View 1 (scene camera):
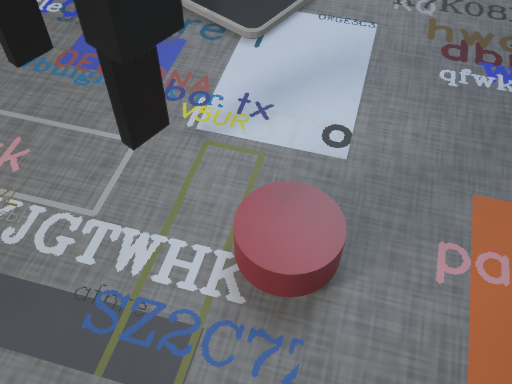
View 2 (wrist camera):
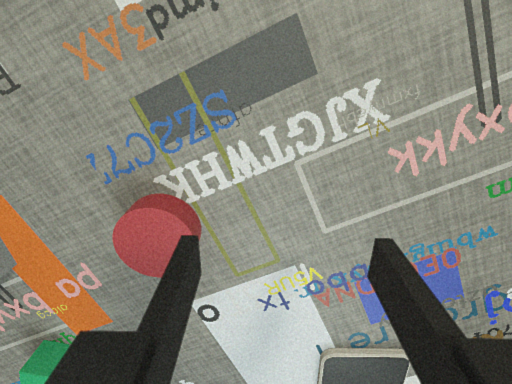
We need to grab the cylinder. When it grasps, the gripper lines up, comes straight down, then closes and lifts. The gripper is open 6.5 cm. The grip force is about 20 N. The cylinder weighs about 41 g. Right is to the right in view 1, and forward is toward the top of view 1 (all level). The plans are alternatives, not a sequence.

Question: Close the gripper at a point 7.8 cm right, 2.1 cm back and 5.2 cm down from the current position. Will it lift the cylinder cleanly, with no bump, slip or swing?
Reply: No

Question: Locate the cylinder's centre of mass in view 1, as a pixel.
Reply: (288, 237)

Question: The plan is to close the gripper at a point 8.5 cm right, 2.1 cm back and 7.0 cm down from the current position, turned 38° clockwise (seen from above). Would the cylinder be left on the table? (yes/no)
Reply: no

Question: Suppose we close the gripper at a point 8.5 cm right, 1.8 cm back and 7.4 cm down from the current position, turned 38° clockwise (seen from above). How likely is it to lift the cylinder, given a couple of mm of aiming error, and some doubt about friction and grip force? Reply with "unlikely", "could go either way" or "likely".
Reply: likely

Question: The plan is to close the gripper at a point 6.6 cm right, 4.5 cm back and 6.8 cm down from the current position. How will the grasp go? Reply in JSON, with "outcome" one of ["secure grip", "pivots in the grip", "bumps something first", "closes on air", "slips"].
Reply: {"outcome": "slips"}

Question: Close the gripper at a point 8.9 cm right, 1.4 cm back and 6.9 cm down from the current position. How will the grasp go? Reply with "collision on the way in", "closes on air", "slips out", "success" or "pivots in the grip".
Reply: success

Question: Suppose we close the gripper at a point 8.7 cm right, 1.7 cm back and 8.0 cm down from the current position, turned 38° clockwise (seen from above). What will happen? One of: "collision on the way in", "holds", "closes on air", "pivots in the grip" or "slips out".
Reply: holds

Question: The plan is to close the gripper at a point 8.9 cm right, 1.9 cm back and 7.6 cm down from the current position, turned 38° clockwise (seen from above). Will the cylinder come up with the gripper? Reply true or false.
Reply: true

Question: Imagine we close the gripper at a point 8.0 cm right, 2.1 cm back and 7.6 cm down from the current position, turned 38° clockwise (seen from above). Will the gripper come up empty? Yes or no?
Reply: No
